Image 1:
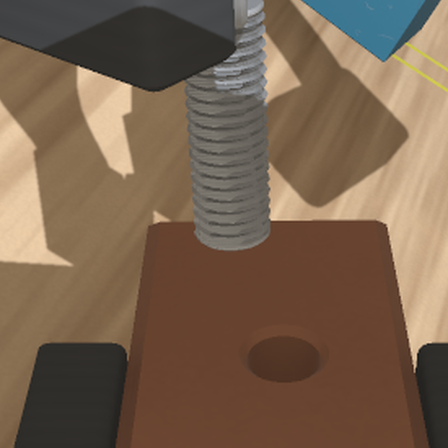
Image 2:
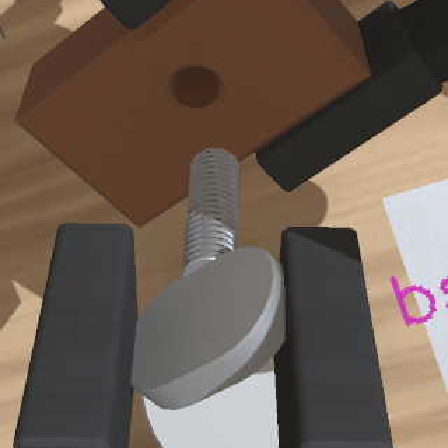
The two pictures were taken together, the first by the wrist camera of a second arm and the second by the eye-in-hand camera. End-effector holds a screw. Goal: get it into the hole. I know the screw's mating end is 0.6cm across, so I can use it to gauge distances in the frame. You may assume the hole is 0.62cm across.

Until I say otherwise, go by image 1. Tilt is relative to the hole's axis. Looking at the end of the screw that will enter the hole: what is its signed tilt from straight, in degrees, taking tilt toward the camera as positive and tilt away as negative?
3°
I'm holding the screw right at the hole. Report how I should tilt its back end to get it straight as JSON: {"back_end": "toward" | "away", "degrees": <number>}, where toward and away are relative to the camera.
{"back_end": "toward", "degrees": 3}
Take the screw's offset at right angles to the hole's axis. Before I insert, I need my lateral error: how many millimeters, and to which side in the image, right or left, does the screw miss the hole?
4.0 mm, left
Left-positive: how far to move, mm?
-4.0 mm
